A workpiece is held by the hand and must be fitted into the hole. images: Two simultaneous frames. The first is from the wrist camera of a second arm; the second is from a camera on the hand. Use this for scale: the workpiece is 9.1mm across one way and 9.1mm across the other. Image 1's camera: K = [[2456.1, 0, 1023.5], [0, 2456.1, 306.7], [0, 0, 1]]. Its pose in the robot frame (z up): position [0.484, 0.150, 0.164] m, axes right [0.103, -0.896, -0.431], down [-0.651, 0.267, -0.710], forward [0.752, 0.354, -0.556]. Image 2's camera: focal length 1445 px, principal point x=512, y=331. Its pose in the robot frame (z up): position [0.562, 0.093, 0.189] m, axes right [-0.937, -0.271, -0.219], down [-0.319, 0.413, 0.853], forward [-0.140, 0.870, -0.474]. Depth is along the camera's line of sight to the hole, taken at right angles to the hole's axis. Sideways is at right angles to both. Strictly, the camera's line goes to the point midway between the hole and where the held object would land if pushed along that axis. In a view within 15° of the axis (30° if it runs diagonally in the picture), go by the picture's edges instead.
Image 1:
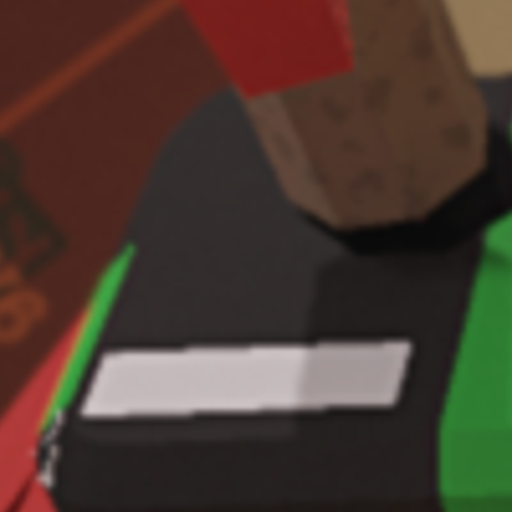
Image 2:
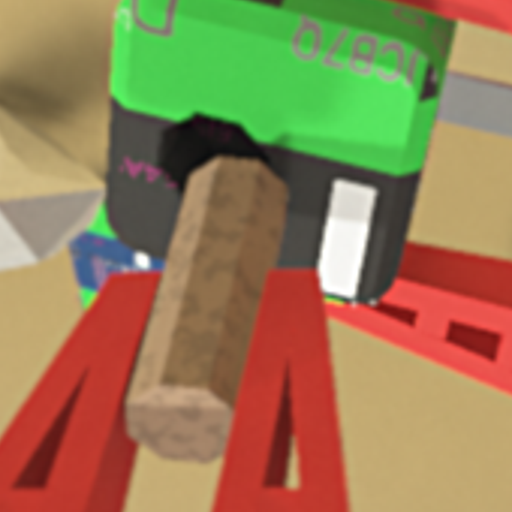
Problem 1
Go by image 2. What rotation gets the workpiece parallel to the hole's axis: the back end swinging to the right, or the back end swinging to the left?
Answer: left

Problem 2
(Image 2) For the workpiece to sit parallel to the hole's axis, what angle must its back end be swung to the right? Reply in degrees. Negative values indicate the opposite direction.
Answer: -7

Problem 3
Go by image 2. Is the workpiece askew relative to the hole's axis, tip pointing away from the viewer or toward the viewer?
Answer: toward

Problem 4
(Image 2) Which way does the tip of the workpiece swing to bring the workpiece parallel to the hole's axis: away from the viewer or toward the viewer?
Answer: away
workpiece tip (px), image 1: x=389, y=155
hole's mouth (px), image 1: x=420, y=181
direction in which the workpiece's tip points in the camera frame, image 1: [0.12, 0.69, 0.72]
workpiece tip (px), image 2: x=239, y=196
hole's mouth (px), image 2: x=213, y=163
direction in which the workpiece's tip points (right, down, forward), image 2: [0.02, -0.70, 0.71]
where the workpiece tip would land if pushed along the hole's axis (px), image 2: x=249, y=172
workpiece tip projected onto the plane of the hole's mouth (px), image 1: x=408, y=228
